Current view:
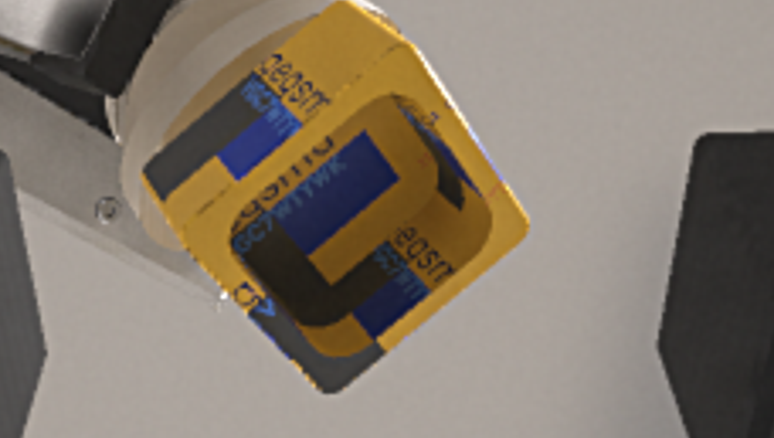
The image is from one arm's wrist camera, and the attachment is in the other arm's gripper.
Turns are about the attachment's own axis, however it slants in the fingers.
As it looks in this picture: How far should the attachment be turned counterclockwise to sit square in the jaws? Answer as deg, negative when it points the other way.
15
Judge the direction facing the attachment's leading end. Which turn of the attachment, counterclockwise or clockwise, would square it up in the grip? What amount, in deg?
counterclockwise, 15°
